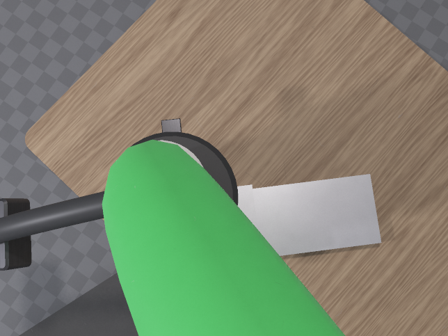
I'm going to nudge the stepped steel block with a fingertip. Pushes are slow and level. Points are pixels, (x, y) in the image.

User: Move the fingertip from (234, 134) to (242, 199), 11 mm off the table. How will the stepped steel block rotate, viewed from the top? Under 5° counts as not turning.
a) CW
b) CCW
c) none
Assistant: b
